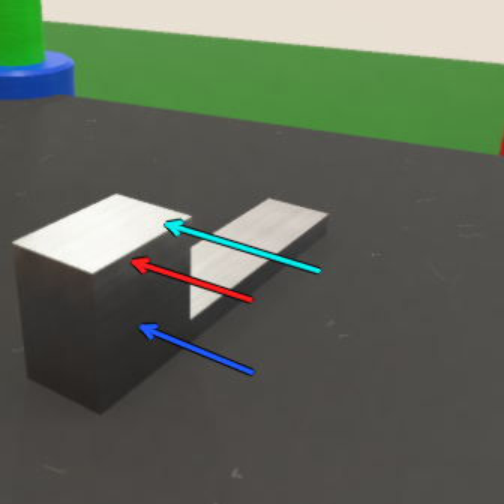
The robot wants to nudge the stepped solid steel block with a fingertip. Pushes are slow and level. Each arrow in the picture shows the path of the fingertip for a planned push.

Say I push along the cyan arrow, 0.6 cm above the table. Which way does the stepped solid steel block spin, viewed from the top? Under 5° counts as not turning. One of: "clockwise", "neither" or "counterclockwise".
counterclockwise

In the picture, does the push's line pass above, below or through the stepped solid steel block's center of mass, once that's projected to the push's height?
Above it

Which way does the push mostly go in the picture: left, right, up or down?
left

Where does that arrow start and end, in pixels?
From [318, 270] to [167, 224]
